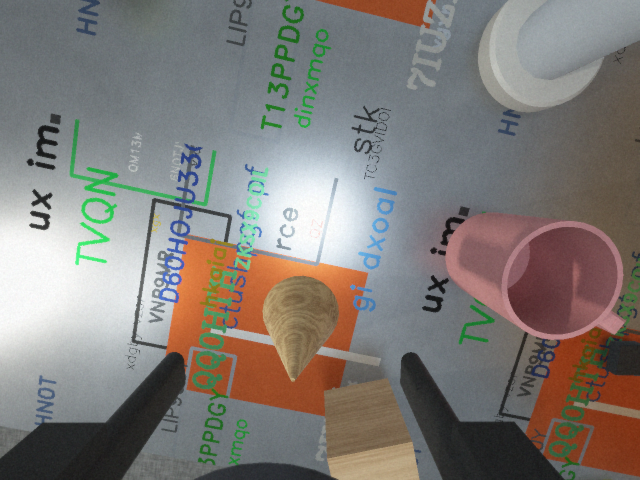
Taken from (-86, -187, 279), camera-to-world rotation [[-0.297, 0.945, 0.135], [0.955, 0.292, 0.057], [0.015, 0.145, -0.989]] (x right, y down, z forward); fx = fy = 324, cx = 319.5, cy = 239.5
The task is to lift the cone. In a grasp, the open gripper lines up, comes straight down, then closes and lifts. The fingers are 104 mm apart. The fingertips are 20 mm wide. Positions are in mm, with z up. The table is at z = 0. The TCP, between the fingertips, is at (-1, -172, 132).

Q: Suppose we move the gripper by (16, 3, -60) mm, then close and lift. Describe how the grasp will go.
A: It's held firmly, and lifts cleanly.

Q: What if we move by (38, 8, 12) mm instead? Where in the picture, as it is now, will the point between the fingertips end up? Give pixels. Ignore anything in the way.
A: (284, 463)
